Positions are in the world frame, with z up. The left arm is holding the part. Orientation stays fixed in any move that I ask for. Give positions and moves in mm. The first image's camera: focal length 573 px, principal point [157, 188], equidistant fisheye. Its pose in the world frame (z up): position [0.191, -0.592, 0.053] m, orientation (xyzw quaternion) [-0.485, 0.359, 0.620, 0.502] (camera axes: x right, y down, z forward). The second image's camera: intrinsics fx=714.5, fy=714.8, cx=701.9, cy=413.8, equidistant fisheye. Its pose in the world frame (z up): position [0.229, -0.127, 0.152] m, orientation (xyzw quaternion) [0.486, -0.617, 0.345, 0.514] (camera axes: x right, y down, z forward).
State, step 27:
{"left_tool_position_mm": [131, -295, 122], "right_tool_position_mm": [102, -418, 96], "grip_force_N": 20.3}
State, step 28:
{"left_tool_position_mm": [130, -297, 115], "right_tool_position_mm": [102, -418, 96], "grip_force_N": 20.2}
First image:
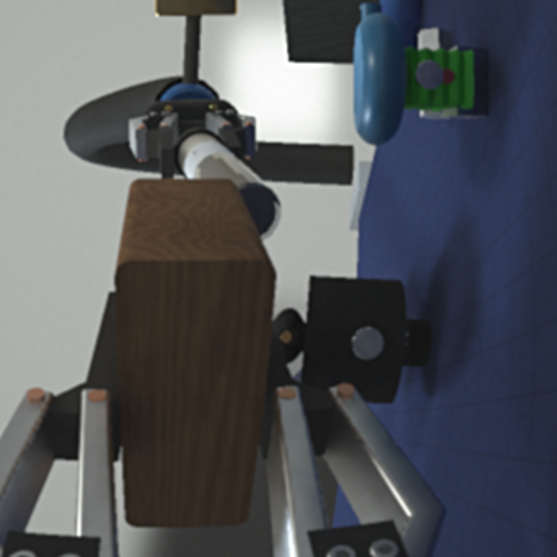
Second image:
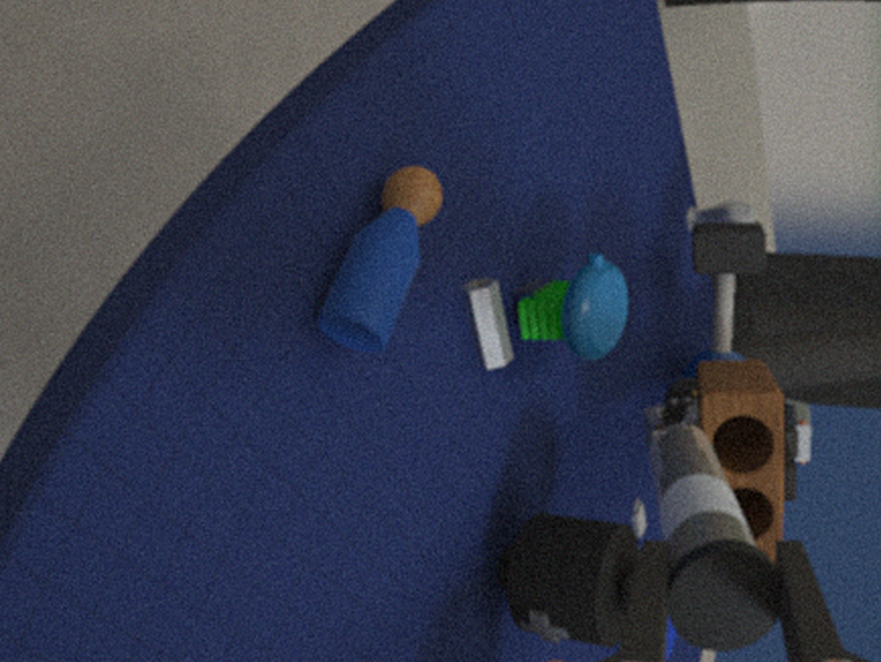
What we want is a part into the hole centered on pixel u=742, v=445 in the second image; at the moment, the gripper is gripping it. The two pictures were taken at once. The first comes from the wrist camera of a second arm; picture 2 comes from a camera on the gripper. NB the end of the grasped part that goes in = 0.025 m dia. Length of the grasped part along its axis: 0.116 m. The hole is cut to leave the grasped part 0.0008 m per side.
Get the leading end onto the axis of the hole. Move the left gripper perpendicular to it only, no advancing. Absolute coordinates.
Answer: [127, -304, 141]
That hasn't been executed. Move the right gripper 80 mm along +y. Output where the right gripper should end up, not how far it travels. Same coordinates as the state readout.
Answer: [102, -338, 96]
